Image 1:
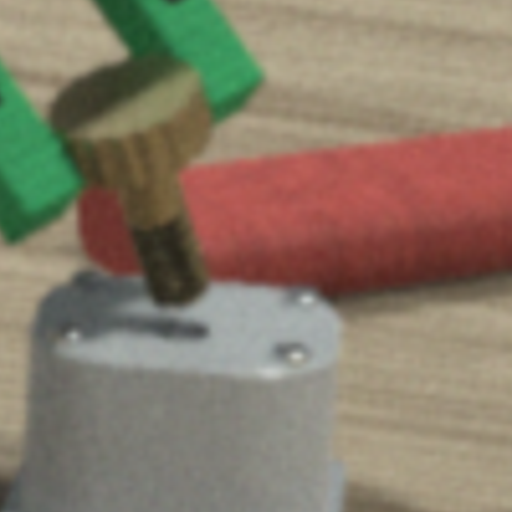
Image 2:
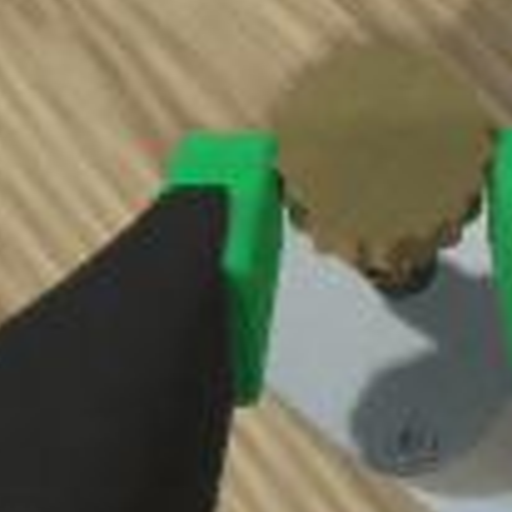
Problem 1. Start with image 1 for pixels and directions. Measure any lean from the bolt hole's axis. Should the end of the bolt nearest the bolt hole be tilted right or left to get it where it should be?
left
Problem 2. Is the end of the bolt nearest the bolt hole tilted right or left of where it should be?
right
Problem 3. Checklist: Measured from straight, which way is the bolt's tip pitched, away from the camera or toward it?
The tip is pitched 14° away from the camera.
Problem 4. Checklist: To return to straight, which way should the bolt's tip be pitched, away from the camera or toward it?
The tip should be pitched 14° toward the camera.
